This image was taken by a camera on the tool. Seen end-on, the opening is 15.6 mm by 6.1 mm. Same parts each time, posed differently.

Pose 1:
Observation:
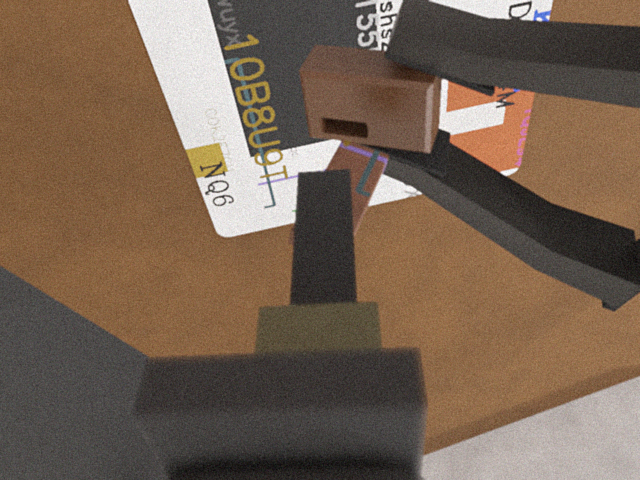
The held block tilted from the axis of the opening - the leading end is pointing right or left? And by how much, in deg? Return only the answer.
Right, 2°
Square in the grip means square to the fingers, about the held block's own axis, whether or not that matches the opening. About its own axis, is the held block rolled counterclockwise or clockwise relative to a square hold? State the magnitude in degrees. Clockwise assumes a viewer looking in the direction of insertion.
Clockwise, 14°

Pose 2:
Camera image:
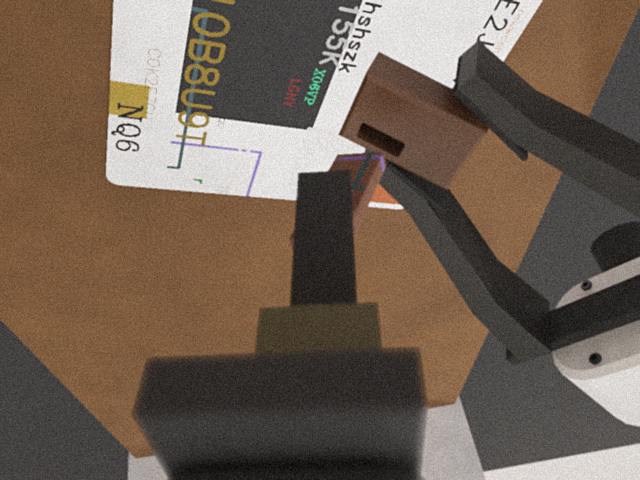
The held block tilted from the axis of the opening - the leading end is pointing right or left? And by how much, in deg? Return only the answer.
0°
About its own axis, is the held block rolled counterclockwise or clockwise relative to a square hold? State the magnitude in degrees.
Counterclockwise, 11°

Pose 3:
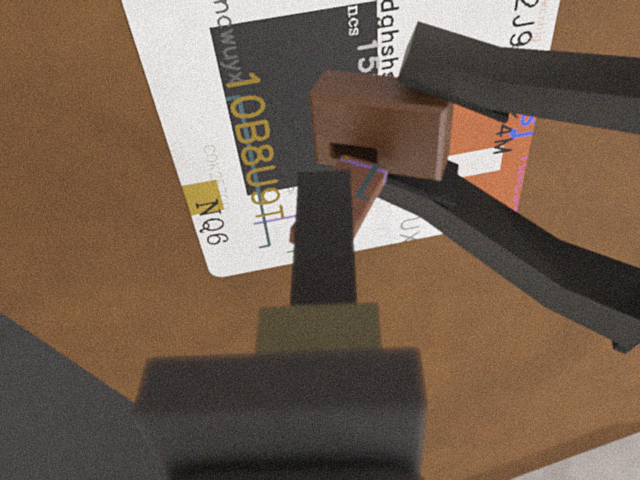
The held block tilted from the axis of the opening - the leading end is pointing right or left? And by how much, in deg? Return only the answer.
Right, 3°
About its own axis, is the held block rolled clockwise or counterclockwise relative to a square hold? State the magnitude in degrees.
Clockwise, 8°

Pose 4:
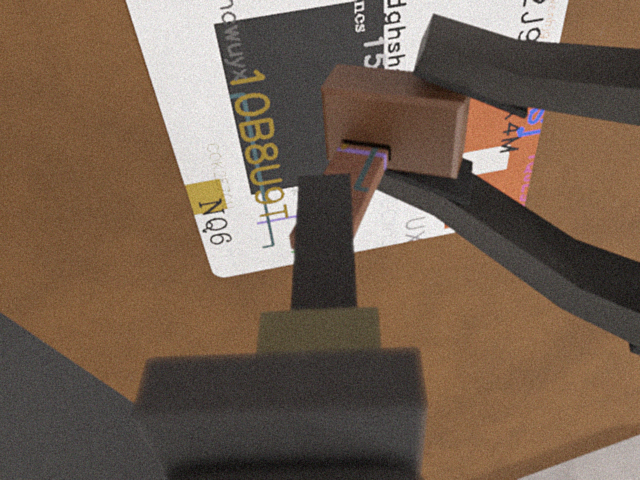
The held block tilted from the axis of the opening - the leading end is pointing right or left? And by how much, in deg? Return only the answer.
0°
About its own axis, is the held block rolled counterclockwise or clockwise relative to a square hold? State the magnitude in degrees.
0°
